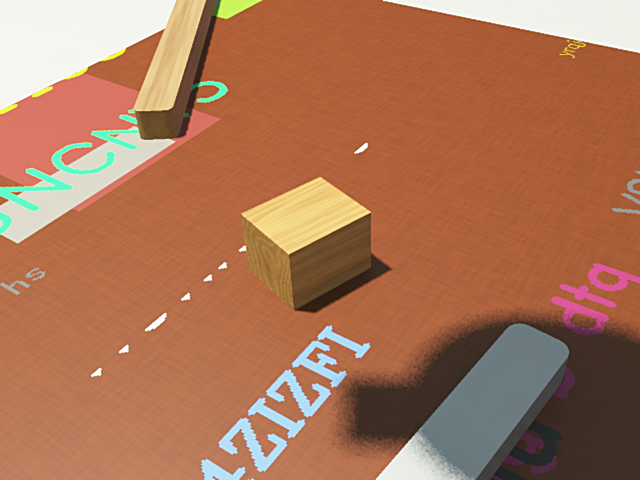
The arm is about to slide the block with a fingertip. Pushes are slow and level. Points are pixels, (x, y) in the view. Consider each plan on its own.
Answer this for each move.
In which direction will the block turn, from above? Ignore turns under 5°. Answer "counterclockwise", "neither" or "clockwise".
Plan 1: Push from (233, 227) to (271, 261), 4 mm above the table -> counterclockwise
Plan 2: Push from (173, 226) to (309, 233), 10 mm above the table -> clockwise
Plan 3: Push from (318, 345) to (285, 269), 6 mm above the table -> clockwise
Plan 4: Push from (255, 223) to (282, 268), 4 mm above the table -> counterclockwise
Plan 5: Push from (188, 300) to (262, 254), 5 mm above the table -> clockwise
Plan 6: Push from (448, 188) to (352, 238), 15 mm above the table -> clockwise
